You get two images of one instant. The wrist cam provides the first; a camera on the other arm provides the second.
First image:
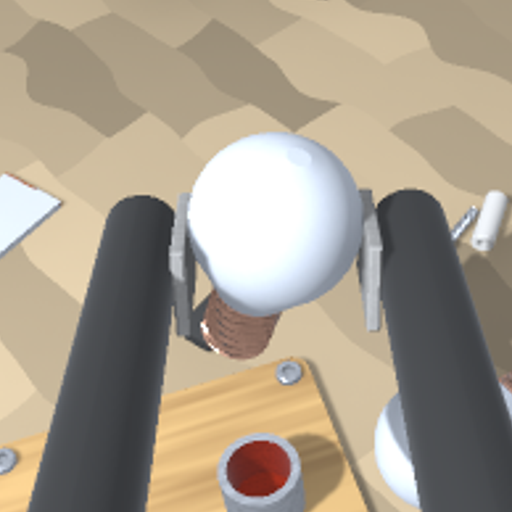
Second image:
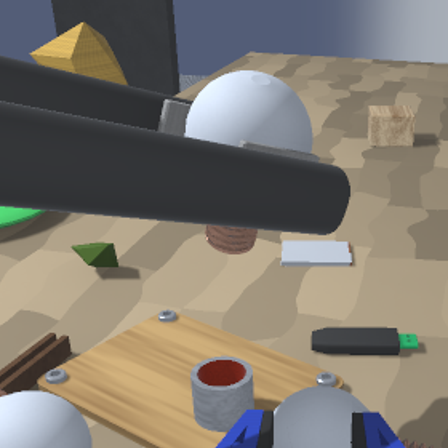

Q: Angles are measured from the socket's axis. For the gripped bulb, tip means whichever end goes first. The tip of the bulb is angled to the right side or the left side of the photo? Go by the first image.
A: It is angled to the left side.

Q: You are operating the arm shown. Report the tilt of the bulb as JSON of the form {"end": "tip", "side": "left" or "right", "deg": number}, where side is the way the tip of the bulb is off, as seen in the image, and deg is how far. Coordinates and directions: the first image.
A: {"end": "tip", "side": "left", "deg": 20}

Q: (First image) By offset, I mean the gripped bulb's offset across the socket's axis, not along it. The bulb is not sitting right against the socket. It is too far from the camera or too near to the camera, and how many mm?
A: Too far from the camera, by 5.2 mm.

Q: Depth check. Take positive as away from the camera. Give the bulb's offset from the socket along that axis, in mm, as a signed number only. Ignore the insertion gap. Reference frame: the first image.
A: +5.2

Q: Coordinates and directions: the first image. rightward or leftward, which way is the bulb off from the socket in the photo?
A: rightward

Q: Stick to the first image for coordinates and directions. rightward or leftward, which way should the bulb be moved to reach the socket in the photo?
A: leftward
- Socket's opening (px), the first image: (258, 468)
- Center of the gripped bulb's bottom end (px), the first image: (235, 333)
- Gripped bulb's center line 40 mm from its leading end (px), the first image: (287, 187)
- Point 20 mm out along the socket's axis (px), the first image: (248, 417)
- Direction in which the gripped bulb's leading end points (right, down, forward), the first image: [-0.26, 0.64, 0.72]
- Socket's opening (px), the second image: (221, 372)
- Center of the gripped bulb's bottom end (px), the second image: (229, 239)
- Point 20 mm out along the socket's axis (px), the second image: (217, 314)
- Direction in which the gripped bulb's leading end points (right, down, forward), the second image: [-0.25, 0.67, 0.69]
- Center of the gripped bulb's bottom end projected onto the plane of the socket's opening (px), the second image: (236, 366)
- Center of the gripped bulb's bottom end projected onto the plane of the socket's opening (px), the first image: (258, 447)
